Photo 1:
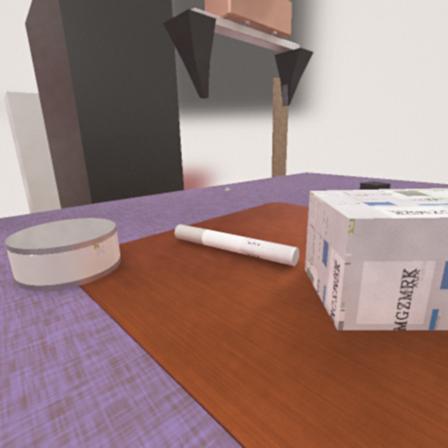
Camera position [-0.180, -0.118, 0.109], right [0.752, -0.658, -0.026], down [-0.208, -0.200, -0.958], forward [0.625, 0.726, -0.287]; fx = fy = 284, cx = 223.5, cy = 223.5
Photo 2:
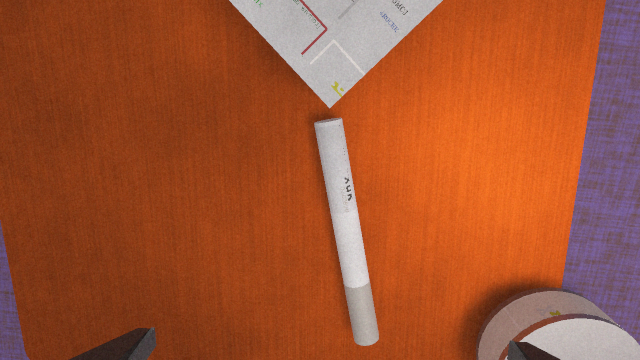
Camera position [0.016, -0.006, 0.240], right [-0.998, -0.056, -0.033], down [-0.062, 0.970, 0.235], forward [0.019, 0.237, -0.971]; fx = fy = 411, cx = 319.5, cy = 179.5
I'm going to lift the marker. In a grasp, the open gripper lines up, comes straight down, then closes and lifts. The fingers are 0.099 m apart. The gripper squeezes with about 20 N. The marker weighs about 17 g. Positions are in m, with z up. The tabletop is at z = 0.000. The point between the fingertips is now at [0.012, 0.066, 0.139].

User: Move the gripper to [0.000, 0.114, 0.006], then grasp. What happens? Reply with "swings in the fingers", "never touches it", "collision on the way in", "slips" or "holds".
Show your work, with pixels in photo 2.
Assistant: Open fingertips: [268, 276] and [427, 282]
Their height above the table: 0.006 m
Way in: clear.
The fingers overlap it by 0.010 m from their tips.
Width at the pads: 0.016 m
Once gripped, the pads press on it about 5° from head-on.
Weight: about 17 g
Center of mass: [348, 236], 0.030 m horizontally from the middle of where it's gripped
The pads can hold that.
Answer: holds

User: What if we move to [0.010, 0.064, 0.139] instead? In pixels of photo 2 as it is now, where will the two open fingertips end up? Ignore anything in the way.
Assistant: [162, 332] and [516, 345]

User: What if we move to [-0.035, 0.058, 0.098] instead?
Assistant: [325, 262] and [595, 270]

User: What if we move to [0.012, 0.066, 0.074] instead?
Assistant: [218, 246] and [446, 253]

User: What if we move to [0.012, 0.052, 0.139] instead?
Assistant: [154, 292] and [516, 304]
